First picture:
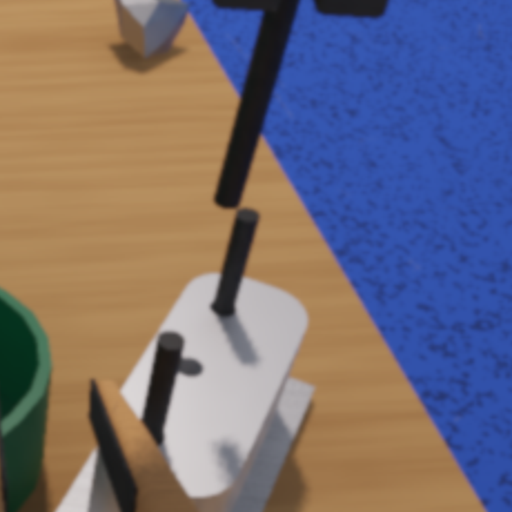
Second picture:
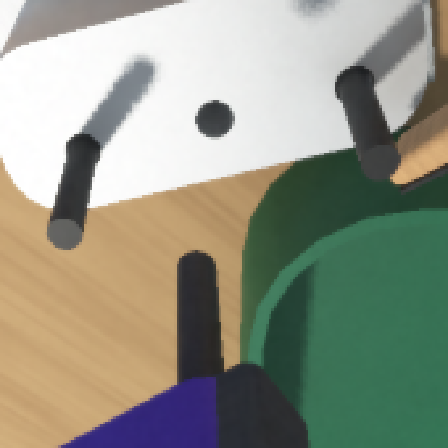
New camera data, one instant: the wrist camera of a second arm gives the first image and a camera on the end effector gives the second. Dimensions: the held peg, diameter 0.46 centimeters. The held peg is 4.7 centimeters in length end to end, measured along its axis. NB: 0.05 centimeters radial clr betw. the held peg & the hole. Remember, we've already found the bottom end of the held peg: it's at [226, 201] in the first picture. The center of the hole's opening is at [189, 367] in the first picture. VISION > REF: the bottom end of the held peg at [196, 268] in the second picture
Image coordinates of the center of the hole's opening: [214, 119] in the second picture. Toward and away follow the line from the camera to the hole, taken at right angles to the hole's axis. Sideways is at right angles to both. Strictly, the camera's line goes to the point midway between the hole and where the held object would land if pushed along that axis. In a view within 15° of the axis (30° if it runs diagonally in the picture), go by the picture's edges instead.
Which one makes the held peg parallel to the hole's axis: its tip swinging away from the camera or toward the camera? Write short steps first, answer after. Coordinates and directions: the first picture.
If it were straight, the held peg would be seen about 56° from end-on
It's seen about 54° from end-on
Its tail end leans 56 - 54 = 2° toward the camera, so its tip points away from the camera
=> Toward
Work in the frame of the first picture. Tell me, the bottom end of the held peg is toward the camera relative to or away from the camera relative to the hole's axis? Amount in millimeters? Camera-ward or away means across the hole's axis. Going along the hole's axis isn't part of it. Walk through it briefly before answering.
The first picture: tip at [226, 201], hole at [189, 367]
The second picture: tip at [196, 268], hole at [214, 119]
Let g be the gap along the axis, d the offset away from the first picture's camera, and s the offset to the right in the first picture
s ≈ -0.5 mm
In the first picture it looks 29.0 mm out along the axis: 0.72 g + 0.7 d = 29.0
In the second picture it looks -2.6 mm across the axis (right is positive): -0.93 d - 0.38 s = -2.6
Solving: g = 37.4 mm, d = 3.0 mm
=> Away, 3.0 mm
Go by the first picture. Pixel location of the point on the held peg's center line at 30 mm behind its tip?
[272, 37]
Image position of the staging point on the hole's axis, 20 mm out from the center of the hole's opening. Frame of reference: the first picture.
[208, 290]
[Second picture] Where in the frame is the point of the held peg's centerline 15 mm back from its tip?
[199, 342]
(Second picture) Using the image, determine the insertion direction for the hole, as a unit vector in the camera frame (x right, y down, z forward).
[0.03, -0.66, 0.75]
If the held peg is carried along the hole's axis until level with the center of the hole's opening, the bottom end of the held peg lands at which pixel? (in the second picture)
[196, 131]
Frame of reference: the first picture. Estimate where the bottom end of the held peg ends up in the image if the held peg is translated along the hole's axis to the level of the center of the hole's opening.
[189, 356]
